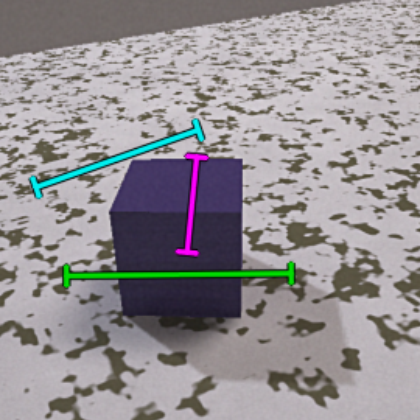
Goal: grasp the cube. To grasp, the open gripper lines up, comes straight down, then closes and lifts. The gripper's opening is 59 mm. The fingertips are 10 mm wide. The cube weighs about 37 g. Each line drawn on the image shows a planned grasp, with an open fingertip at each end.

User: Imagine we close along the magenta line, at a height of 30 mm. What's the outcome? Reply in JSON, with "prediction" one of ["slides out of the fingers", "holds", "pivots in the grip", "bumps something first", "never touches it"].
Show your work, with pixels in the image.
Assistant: Open fingertips: [187, 252] and [196, 156]
Way in: clear.
The fingers overlap it by 5 mm from their tips.
Width at the pads: 34 mm
Once gripped, the pads press on it head-on.
Weight: about 37 g
Center of mass: [184, 234], 3 mm horizontally from the middle of where it's gripped
The pads can hold that.
Answer: {"prediction": "holds"}
